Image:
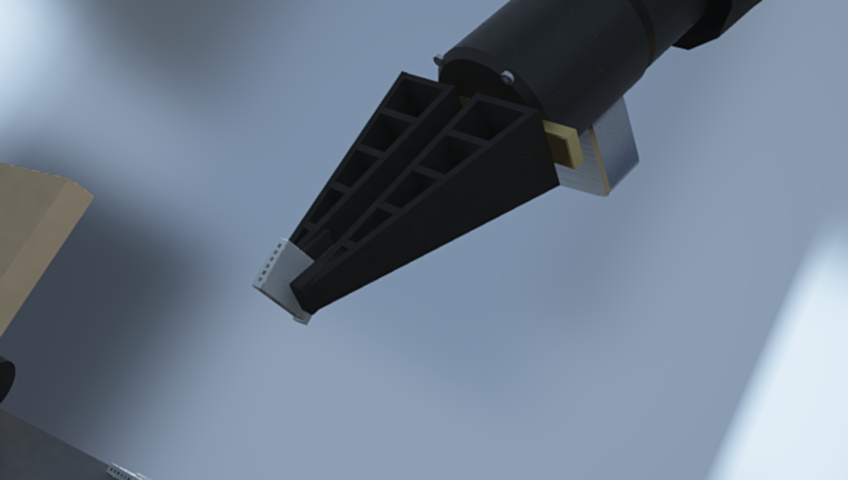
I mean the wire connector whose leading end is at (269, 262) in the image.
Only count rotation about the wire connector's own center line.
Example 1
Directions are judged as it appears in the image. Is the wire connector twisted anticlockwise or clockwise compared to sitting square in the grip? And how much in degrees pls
7° anticlockwise
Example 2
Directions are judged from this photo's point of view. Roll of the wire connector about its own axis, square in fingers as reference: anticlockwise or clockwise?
anticlockwise
